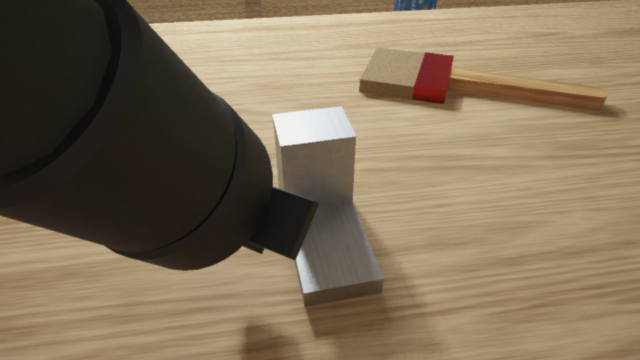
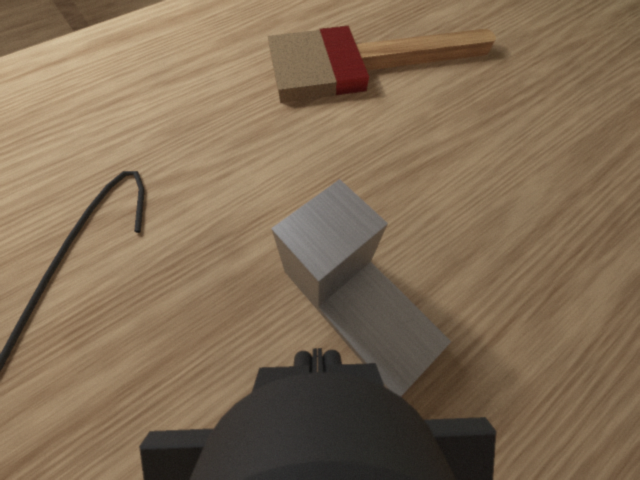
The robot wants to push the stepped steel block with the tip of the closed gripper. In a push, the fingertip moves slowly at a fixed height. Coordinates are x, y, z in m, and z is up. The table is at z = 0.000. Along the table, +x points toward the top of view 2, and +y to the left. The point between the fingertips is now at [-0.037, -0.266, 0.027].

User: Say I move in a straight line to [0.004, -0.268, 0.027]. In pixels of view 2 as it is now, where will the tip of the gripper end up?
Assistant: [322, 274]

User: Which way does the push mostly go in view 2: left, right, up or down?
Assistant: up

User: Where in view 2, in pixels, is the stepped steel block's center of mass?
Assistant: [342, 272]

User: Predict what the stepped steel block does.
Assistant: It slides, and turns clockwise by about 20° (seen from above).

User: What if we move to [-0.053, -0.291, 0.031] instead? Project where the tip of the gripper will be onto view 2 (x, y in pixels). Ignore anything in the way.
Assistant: [380, 408]

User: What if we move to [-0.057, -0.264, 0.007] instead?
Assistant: [314, 412]

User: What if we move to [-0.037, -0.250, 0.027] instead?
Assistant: [280, 366]

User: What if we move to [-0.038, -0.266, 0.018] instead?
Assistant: [317, 367]
